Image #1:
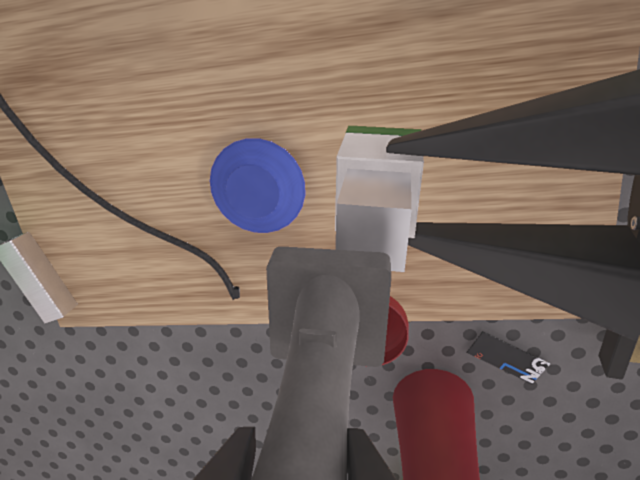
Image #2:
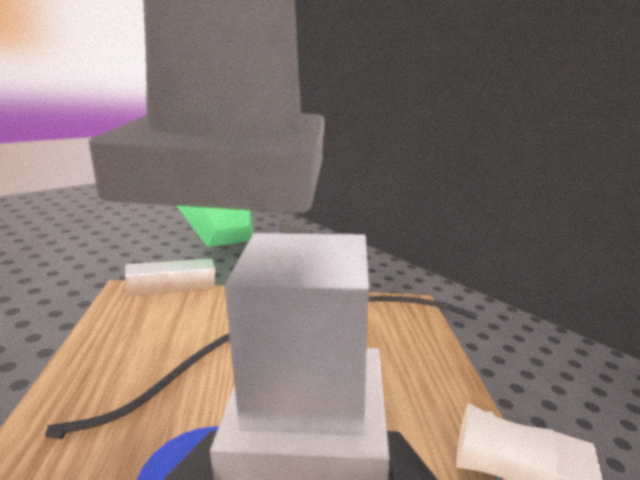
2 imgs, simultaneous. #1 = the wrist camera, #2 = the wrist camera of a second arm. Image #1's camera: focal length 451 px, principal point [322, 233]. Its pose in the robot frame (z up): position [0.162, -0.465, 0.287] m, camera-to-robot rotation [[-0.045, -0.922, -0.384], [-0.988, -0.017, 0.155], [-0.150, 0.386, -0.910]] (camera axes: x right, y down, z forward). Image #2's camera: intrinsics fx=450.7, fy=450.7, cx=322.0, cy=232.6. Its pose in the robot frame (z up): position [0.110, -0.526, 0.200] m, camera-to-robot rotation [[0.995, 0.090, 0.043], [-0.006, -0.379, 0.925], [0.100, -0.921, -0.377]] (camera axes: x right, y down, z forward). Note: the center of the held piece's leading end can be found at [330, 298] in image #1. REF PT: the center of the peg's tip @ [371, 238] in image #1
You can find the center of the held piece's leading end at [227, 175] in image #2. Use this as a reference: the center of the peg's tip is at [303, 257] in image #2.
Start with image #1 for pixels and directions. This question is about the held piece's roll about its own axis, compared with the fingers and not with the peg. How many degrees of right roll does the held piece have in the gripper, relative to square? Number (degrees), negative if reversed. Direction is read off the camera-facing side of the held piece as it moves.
0
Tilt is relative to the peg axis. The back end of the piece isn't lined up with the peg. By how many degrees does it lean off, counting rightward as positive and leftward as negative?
+3°
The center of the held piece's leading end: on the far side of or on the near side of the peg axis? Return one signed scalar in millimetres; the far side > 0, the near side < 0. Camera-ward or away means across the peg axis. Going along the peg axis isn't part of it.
15.3
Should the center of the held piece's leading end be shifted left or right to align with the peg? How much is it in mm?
Right, 8.3 mm
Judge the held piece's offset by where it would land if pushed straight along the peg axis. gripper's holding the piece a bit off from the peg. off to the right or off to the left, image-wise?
to the left
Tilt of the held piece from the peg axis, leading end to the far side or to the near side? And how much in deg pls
Far side, 4 degrees
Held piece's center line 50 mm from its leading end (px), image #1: [305, 451]
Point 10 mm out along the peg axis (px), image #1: [368, 257]
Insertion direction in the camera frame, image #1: [0.16, -0.48, 0.86]
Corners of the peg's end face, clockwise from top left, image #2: [253, 233], [365, 234], [368, 288], [224, 285]
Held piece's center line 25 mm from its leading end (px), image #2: [220, 19]
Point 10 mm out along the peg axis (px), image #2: [301, 198]
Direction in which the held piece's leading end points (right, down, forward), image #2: [-0.04, 0.91, 0.42]
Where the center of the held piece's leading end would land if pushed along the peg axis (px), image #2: [232, 233]
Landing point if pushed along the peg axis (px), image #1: [335, 276]
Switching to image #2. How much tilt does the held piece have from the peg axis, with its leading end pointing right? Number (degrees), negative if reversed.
-3
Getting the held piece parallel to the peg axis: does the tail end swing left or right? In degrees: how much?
Left, 3 degrees
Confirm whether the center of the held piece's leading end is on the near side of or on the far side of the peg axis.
Far side
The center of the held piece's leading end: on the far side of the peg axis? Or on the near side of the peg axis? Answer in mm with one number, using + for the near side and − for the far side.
-12.7
